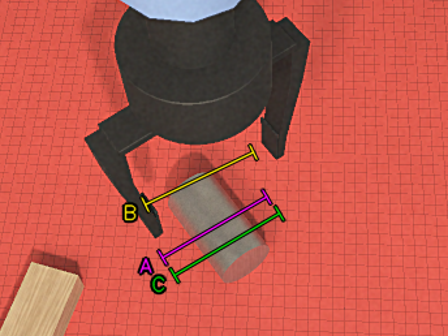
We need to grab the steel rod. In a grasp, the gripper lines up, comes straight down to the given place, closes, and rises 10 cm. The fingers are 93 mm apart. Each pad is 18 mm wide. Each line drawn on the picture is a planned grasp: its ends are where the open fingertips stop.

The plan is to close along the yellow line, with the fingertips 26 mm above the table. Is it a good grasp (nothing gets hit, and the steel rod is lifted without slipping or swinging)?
No
